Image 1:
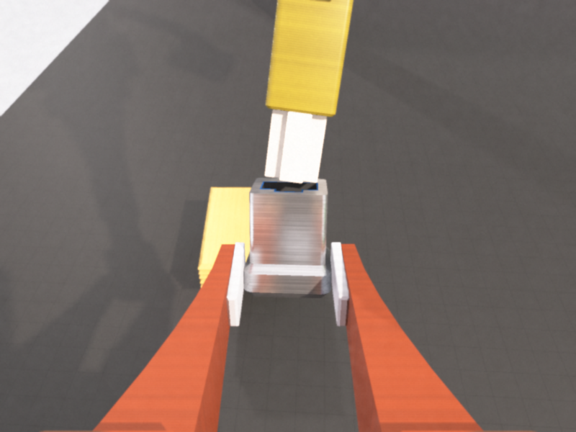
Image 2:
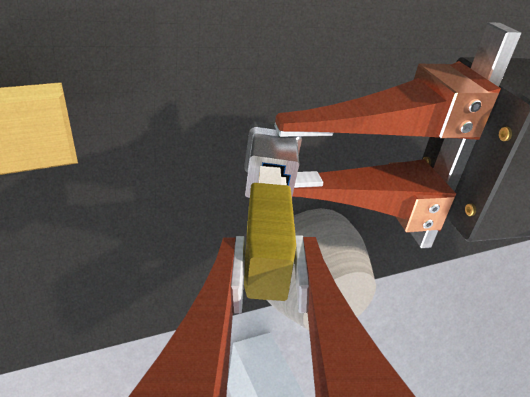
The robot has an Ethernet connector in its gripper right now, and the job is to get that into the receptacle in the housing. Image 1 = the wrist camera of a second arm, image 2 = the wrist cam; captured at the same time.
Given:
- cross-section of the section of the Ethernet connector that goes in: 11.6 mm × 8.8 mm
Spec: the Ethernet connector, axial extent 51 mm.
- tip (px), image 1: [290, 176]
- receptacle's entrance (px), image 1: [289, 185]
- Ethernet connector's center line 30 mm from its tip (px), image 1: [309, 38]
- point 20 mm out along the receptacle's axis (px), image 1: [290, 95]
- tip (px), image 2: [268, 182]
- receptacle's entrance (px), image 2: [271, 180]
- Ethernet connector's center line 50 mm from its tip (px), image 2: [269, 277]
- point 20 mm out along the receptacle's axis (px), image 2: [270, 216]
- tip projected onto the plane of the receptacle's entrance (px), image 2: [268, 179]
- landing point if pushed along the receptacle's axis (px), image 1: [290, 184]
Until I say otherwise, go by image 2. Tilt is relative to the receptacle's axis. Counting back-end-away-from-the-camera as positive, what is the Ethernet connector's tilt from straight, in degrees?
-7 degrees
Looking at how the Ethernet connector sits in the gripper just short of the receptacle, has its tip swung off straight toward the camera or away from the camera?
Its tip has swung 7° away from the camera.
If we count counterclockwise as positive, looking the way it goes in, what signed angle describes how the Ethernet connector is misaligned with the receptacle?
3°
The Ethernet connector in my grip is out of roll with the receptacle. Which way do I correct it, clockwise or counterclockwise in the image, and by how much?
Clockwise, by 3°.
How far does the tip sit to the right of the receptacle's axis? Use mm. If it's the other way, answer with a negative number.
-0.9
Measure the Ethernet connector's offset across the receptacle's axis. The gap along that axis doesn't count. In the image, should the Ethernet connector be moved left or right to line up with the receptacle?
Right
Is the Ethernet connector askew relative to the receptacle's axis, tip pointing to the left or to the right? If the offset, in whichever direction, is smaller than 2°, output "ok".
ok
